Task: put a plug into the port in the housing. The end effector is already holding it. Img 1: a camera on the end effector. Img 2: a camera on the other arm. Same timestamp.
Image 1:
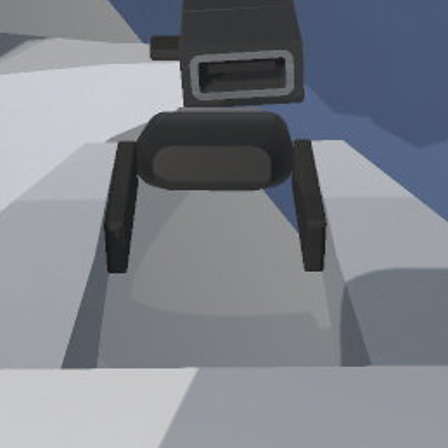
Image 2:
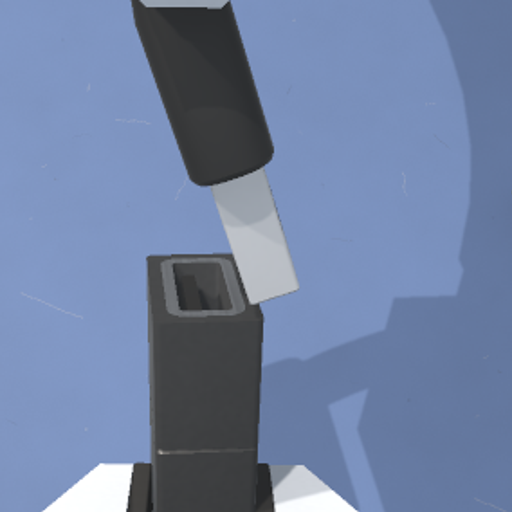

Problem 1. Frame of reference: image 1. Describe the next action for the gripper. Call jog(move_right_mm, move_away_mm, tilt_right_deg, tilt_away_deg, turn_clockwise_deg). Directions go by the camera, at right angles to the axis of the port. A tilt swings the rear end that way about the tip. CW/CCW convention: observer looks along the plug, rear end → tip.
jog(3.5, -6.1, 1, 19, -3)
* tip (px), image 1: [219, 122]
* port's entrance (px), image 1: [242, 75]
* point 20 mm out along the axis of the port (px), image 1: [247, 146]
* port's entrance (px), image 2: [200, 285]
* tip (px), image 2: [269, 271]
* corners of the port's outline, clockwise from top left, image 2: [171, 263], [219, 262], [233, 310], [179, 311]
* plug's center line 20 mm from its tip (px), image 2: [198, 53]
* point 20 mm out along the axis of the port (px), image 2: [202, 64]
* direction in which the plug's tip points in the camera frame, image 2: [0.32, 0.79, 0.51]
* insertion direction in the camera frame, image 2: [-0.01, 0.86, 0.51]
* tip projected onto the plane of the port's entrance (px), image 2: [268, 298]
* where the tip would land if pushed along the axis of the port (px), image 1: [219, 114]

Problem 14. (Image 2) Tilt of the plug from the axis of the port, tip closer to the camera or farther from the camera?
farther

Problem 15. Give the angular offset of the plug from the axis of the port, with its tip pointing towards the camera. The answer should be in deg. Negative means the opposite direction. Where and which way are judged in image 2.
-3
